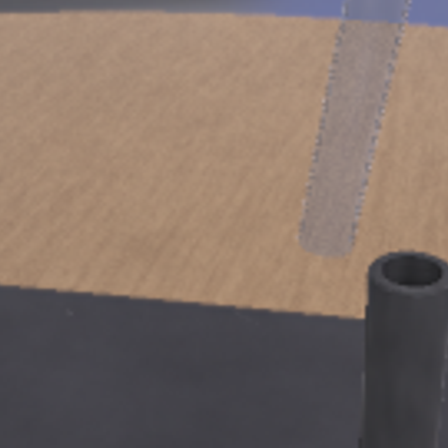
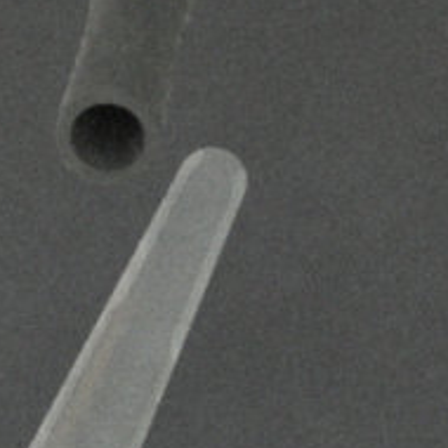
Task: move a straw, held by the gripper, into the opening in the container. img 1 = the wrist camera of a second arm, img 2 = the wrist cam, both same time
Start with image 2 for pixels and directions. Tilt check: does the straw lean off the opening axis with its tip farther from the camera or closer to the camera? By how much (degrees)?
farther, 6.1°
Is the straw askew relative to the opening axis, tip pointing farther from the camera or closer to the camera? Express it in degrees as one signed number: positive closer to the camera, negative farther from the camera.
-6.1
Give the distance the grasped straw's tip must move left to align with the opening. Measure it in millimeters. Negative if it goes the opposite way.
+13.7
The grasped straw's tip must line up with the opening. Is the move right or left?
left
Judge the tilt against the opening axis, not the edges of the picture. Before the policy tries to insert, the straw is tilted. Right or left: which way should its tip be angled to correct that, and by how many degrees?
Left, 7.6 degrees
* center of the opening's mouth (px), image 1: (412, 270)
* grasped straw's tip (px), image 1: (325, 241)
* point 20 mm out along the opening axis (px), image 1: (421, 148)
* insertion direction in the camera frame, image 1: [-0.06, 0.82, 0.57]
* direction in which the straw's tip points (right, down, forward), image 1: [-0.21, 0.76, 0.61]
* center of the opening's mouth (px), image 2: (107, 137)
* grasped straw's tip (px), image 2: (213, 179)
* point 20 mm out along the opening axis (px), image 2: (88, 213)
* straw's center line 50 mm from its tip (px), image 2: (126, 363)
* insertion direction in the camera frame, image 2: [0.17, -0.49, 0.86]
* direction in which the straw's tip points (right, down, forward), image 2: [0.29, -0.37, 0.88]
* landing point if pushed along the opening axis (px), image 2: (215, 156)
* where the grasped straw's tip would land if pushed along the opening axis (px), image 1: (324, 279)
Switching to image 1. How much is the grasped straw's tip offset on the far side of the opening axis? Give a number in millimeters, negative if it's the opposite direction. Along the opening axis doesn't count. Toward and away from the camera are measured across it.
-3.9
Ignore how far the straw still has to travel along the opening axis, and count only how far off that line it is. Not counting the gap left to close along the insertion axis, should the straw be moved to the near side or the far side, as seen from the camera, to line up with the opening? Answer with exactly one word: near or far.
far
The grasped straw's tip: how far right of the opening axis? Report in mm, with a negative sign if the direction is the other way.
-13.1
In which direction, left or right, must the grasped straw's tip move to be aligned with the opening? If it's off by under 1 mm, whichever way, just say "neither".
right
